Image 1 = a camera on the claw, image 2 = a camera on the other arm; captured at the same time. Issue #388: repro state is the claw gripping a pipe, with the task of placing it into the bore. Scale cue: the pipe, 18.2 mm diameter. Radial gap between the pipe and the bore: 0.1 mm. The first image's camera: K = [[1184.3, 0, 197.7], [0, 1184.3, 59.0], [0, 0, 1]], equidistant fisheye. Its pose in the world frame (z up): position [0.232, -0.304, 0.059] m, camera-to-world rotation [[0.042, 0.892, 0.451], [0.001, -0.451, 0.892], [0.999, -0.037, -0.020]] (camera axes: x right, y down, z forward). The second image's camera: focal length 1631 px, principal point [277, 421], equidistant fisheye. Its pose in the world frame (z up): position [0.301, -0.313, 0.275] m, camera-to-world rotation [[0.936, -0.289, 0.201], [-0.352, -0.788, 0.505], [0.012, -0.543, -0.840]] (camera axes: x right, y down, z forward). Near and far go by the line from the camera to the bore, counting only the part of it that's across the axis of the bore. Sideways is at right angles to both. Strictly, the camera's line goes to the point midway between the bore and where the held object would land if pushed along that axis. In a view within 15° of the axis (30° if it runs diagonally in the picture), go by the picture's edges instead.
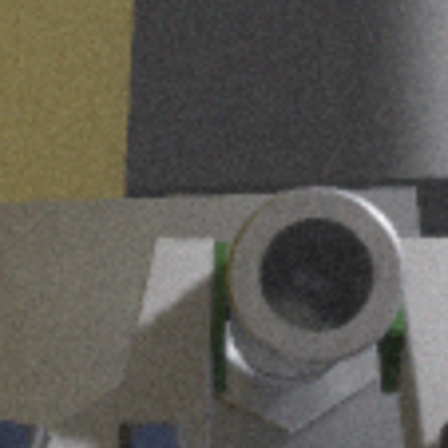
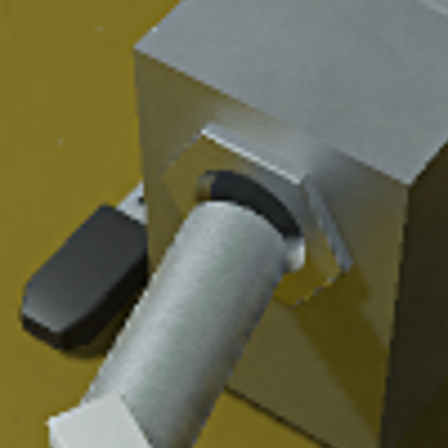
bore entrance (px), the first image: [284, 323]
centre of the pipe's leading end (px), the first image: [286, 321]
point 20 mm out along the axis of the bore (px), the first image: [289, 288]
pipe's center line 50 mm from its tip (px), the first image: [302, 296]
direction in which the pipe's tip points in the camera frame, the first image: [0.03, 0.28, 0.96]
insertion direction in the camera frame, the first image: [0.04, 0.47, 0.88]
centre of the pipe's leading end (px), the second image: [238, 241]
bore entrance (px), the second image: [249, 222]
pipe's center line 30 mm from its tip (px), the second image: [161, 381]
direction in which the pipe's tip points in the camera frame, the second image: [0.38, -0.78, 0.50]
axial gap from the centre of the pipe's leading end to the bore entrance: 4.4 mm
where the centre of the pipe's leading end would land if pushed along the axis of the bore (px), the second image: [253, 224]
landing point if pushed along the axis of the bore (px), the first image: [285, 328]

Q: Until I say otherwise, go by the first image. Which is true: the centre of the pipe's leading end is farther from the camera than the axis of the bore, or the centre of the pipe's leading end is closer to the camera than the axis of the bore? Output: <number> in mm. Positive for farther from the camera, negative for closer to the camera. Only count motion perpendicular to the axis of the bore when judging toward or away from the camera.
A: -0.8

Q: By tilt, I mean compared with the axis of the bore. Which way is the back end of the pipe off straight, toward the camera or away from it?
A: Toward the camera, by 12°.

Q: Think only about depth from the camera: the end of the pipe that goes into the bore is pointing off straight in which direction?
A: Away from the camera
